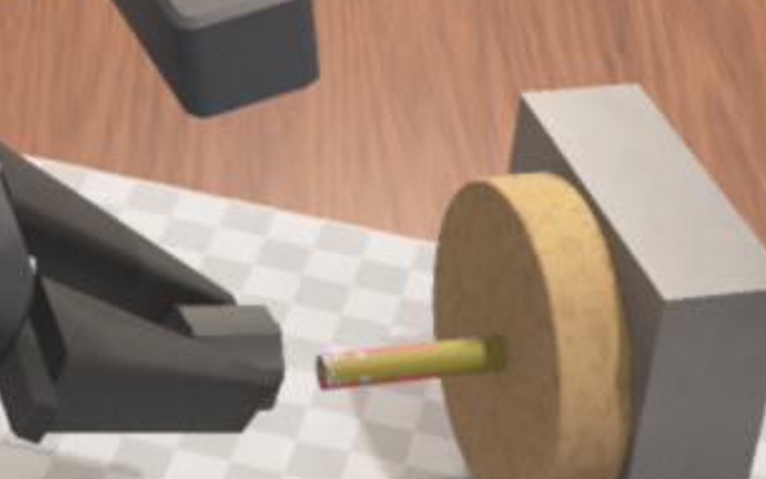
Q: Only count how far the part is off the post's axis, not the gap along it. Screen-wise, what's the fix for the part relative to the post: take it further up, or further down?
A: Take it further down on the screen.
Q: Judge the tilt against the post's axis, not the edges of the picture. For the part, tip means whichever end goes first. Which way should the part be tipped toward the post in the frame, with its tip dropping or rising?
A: rising
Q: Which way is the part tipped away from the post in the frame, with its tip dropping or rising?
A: dropping
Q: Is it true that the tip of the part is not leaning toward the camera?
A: Yes
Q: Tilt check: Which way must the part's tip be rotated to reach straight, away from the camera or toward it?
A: The tip must be rotated 8° toward the camera.
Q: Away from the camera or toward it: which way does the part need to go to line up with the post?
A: away
